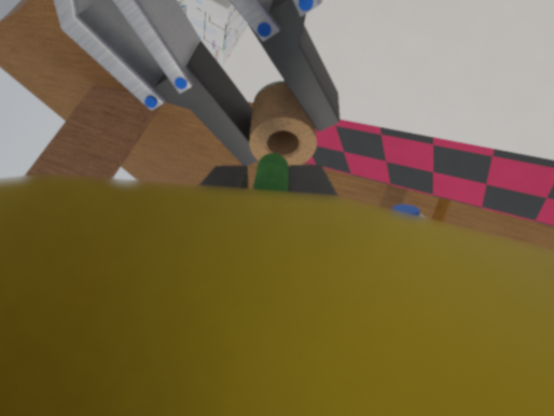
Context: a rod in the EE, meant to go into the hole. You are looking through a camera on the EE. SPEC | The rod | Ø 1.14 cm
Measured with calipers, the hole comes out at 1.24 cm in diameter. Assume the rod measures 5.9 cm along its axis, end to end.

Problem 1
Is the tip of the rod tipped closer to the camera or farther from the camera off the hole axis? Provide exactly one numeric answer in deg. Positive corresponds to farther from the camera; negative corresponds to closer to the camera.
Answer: 24
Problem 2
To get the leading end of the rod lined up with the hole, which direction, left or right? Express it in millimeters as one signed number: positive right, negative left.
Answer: 4
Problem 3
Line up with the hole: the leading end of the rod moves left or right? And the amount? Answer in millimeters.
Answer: 4 mm right
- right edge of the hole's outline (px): [299, 144]
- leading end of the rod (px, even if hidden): [273, 167]
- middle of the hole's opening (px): [283, 144]
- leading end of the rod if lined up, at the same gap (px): [282, 166]
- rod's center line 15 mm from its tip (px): [271, 183]
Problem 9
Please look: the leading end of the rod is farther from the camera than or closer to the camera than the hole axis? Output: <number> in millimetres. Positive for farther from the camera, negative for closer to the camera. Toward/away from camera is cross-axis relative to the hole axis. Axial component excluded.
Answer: 0
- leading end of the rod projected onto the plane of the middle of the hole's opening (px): [273, 144]
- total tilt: 24°
